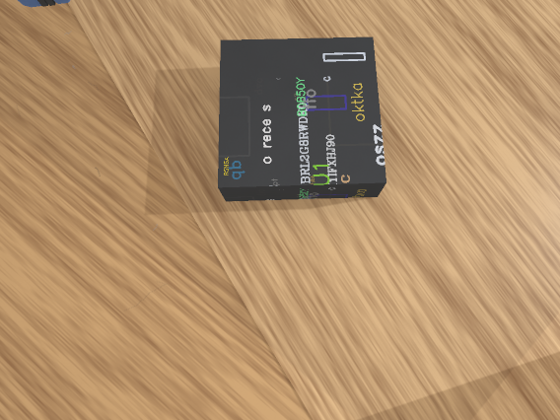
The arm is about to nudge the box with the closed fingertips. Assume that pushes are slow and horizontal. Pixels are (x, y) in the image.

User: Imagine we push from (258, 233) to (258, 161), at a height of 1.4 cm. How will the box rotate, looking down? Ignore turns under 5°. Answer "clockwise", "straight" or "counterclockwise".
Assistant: clockwise
